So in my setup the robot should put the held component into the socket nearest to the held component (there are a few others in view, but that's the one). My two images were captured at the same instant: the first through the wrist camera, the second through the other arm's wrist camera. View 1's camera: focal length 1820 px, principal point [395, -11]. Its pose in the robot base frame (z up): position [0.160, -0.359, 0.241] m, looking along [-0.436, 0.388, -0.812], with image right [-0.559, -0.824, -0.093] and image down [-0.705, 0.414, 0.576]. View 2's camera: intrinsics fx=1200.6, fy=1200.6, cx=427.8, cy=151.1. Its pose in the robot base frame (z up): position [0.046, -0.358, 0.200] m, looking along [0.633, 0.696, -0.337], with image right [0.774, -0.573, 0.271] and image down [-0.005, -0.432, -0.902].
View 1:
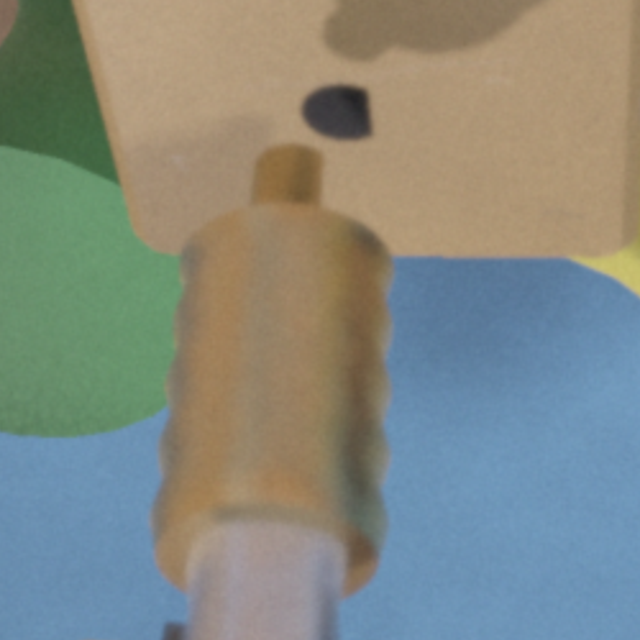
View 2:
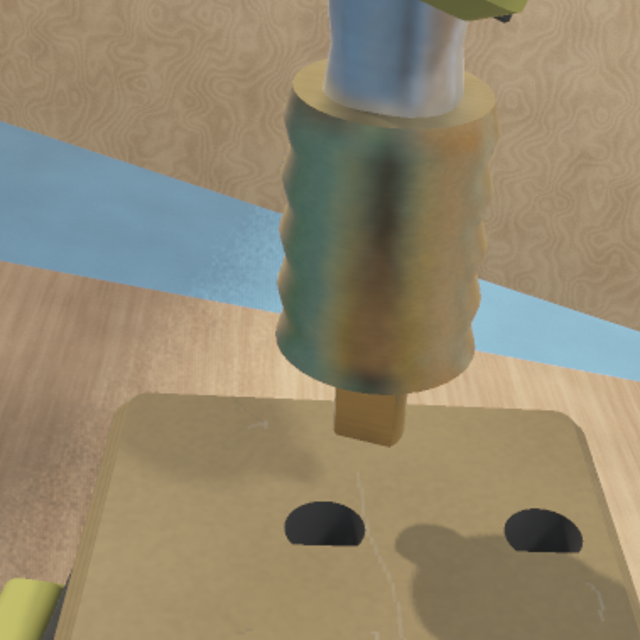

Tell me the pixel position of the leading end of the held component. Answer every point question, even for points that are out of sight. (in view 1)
[293, 167]

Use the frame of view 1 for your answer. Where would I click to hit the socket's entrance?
[344, 112]

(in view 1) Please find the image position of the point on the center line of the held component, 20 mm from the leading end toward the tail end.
[275, 430]

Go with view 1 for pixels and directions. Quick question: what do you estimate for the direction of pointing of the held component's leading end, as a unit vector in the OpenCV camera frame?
[0.02, -0.72, 0.69]

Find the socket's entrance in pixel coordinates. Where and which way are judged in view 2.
[324, 528]

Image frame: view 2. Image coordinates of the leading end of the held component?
[368, 429]

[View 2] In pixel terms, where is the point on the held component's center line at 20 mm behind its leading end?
[386, 199]

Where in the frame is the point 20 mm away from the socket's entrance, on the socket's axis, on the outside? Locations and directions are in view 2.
[346, 302]

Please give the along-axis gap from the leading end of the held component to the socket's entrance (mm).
7.4 mm

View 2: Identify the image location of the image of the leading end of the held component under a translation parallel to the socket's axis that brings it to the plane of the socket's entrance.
[360, 506]

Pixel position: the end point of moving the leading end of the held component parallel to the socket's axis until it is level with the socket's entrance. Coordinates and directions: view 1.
[304, 86]

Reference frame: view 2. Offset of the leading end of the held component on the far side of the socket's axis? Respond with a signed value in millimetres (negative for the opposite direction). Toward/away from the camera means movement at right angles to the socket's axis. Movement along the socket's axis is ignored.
2.8

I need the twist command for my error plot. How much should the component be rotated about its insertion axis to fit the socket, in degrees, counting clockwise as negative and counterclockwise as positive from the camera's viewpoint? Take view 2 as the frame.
19°

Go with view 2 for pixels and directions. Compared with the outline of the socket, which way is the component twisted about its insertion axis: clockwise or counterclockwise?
It's twisted clockwise.

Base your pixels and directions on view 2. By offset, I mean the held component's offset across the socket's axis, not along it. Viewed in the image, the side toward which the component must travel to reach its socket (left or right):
Left

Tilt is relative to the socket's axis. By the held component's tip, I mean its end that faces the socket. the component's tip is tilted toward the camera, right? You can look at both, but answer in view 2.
no

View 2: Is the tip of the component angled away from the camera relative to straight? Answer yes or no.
yes

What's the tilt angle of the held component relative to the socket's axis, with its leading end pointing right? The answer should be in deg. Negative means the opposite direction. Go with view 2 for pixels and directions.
2

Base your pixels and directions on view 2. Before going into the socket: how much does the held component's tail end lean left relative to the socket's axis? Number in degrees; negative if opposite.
2

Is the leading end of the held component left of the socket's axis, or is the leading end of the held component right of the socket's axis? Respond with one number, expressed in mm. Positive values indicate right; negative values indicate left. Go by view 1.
-3.0

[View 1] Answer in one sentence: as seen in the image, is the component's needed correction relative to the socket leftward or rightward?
Its needed correction is rightward.
